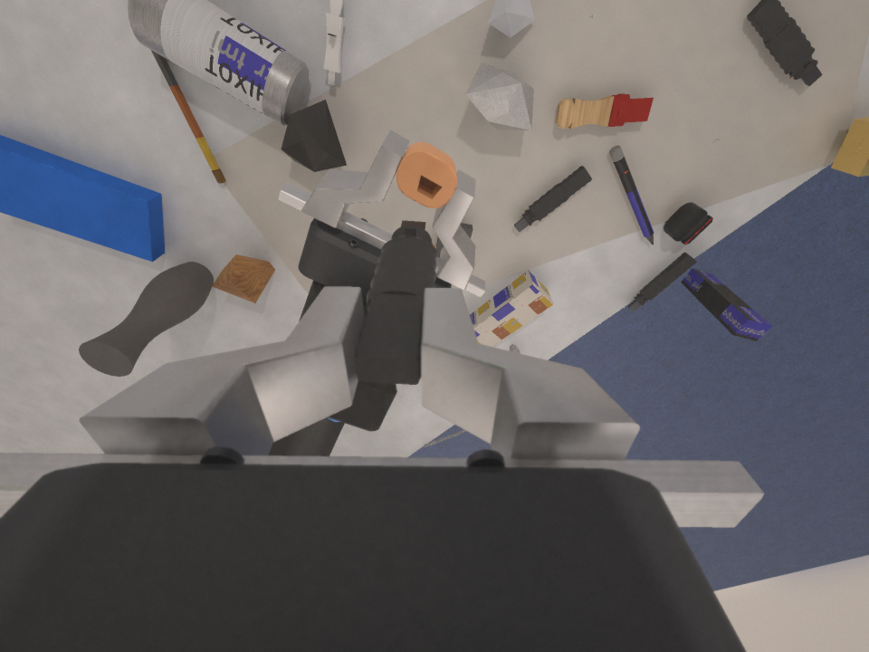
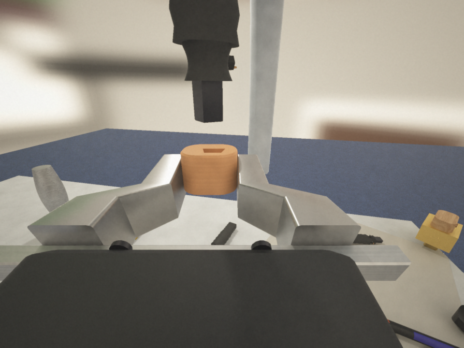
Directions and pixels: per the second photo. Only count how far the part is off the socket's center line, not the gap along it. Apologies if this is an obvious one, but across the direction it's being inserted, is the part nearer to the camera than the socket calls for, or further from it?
nearer

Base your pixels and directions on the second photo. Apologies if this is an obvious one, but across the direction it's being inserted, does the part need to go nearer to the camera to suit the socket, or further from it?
further

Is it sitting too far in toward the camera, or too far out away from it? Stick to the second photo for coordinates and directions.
Too far in toward the camera

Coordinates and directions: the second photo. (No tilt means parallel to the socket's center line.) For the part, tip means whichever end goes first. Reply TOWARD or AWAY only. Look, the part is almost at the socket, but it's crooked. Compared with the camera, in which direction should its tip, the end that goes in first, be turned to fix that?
TOWARD

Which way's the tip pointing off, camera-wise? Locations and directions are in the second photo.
Away from the camera.
